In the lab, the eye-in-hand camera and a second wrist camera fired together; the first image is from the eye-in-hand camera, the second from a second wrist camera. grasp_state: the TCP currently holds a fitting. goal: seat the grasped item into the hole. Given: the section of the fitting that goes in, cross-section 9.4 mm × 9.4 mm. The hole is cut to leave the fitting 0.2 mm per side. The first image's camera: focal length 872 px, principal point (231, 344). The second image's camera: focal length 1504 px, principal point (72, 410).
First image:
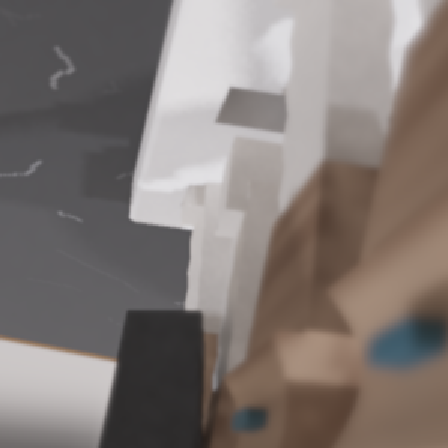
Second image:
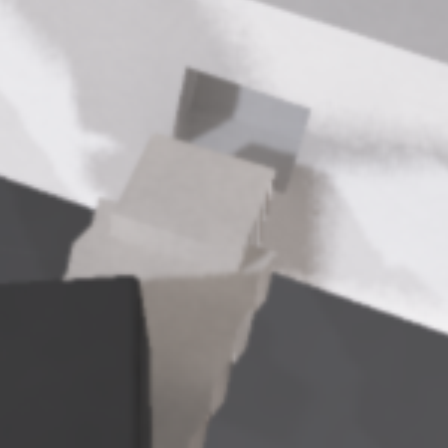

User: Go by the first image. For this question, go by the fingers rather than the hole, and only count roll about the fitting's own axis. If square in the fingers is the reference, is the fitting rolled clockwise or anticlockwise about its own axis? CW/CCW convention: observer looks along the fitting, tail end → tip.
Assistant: Clockwise

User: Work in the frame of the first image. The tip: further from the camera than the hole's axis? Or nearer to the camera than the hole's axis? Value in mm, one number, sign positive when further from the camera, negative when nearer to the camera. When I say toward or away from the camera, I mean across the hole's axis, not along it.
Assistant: +0.5

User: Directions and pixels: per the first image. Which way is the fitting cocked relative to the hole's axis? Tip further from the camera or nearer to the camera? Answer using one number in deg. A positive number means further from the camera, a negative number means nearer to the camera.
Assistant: 0

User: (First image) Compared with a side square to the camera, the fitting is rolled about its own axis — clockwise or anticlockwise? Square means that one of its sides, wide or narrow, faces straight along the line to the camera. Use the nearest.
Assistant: Clockwise

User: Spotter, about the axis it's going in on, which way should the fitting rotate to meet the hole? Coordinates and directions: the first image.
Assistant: Clockwise

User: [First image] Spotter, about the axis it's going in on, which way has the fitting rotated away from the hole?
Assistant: Counterclockwise

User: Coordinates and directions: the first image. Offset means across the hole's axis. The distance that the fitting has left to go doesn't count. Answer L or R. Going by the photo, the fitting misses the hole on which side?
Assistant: R

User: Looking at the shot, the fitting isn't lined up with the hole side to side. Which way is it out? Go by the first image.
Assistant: Right
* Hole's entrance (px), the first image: (261, 111)
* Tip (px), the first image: (268, 158)
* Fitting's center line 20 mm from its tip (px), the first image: (248, 322)
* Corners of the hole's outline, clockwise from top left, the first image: (229, 85), (312, 99), (290, 135), (214, 123)
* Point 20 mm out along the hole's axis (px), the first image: (250, 273)
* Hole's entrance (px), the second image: (237, 132)
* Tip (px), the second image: (207, 193)
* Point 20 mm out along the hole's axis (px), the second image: (149, 332)
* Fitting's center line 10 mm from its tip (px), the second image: (163, 289)
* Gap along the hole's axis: 5.6 mm
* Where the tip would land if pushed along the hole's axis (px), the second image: (230, 141)
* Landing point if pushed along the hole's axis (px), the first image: (271, 114)
